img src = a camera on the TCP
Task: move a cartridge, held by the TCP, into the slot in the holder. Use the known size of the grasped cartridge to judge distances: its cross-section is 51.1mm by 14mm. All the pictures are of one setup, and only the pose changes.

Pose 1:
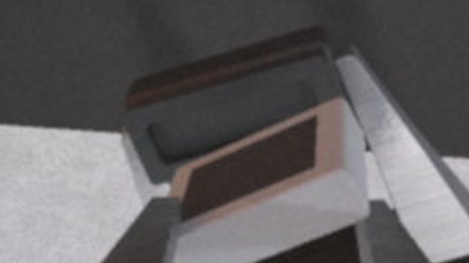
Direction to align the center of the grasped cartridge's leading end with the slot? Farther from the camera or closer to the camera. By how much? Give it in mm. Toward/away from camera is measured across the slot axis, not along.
farther, 5 mm
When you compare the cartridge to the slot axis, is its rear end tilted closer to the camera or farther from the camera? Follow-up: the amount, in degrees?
farther, 1 degree
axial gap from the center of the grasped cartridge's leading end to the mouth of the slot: 25 mm

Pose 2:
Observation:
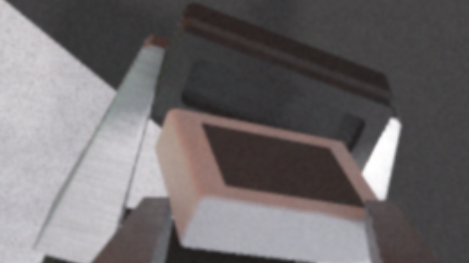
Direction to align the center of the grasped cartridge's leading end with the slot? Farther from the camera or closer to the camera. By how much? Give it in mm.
closer, 2 mm
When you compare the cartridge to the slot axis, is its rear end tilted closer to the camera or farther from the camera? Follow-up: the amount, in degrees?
farther, 7 degrees
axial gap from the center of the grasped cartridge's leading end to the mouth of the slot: 18 mm

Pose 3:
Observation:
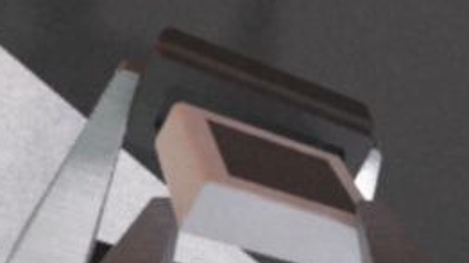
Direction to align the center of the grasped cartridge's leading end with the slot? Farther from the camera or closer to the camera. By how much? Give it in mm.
0 mm
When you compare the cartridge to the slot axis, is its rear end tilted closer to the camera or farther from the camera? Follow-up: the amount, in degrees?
farther, 6 degrees
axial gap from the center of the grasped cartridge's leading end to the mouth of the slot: 7 mm

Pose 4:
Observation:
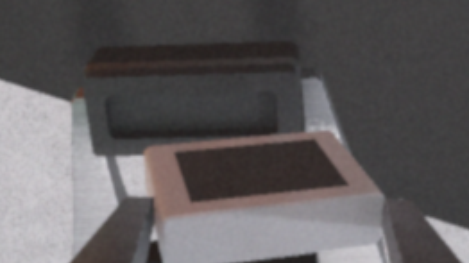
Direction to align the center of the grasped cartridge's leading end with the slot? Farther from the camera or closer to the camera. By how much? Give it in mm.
farther, 4 mm
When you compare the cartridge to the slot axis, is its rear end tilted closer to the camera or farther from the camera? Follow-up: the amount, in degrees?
closer, 4 degrees
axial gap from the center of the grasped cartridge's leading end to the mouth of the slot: 30 mm

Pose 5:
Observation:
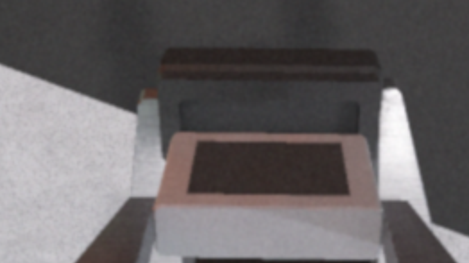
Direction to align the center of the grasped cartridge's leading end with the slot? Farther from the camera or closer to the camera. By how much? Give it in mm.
0 mm
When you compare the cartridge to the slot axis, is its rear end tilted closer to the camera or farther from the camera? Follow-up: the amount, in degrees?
0 degrees
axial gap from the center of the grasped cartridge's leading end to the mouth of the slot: 20 mm

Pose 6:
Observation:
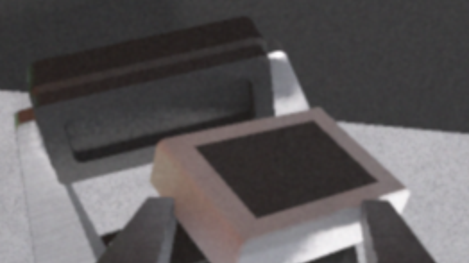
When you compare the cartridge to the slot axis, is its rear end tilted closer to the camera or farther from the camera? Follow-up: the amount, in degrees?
farther, 13 degrees
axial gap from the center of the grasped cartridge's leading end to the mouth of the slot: 21 mm

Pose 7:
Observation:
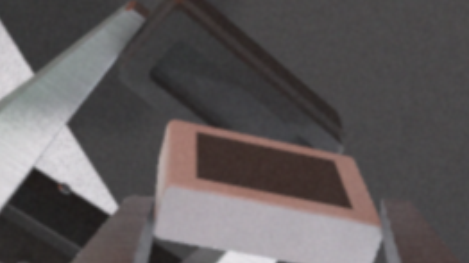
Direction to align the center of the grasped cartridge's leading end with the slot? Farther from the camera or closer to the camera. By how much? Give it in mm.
closer, 7 mm
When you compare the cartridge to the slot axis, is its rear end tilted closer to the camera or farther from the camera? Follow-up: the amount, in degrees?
closer, 1 degree
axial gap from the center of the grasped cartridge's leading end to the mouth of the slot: 16 mm

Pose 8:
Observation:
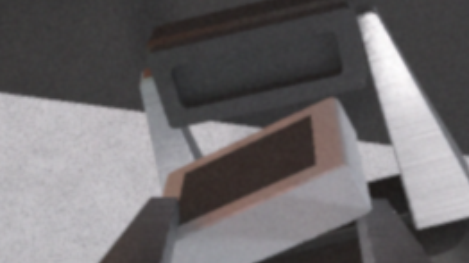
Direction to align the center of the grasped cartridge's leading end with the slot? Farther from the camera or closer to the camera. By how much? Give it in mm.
closer, 9 mm
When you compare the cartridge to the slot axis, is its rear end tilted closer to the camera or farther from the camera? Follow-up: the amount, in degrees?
0 degrees
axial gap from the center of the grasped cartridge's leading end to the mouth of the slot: 39 mm
